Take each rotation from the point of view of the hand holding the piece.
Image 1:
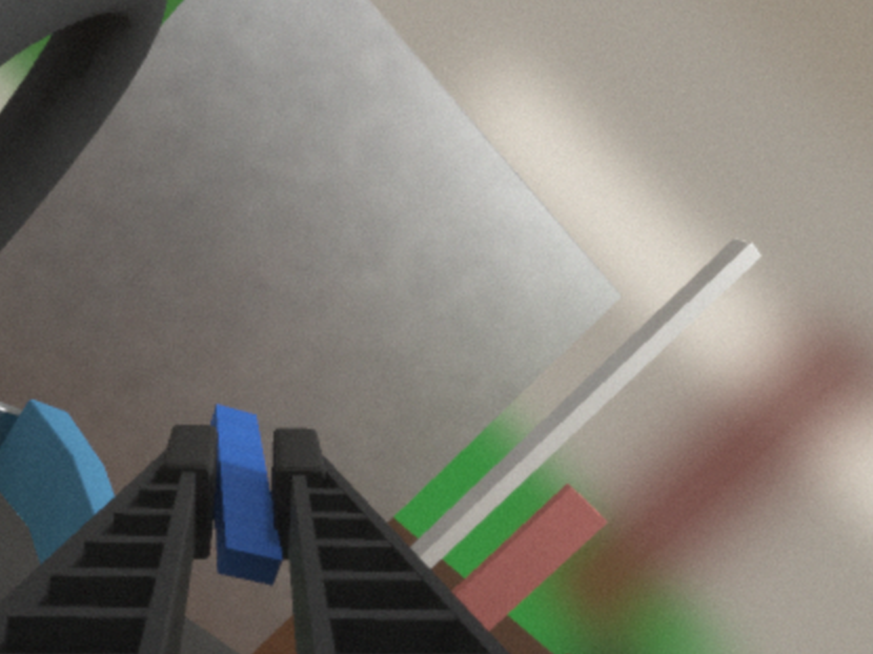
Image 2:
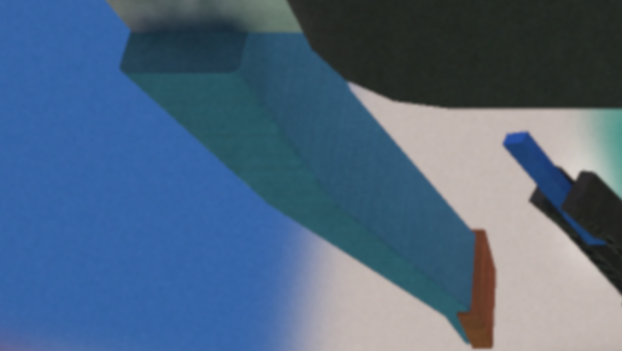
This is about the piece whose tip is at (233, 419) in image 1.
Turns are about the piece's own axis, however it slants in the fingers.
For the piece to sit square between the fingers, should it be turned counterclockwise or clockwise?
counterclockwise
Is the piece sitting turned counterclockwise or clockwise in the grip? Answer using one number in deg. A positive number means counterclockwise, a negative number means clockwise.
-16
